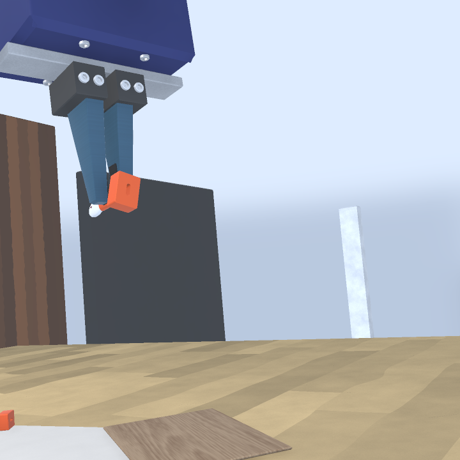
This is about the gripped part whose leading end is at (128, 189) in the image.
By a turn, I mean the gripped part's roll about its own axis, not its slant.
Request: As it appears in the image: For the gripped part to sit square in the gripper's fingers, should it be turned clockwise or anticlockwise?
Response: anticlockwise
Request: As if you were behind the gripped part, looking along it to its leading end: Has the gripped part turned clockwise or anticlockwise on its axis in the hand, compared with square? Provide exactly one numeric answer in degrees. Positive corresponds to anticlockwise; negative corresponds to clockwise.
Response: 15
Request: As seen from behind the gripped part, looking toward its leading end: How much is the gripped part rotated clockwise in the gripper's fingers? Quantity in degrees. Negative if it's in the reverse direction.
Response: -15
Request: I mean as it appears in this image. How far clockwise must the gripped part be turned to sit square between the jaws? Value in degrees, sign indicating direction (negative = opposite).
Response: -15
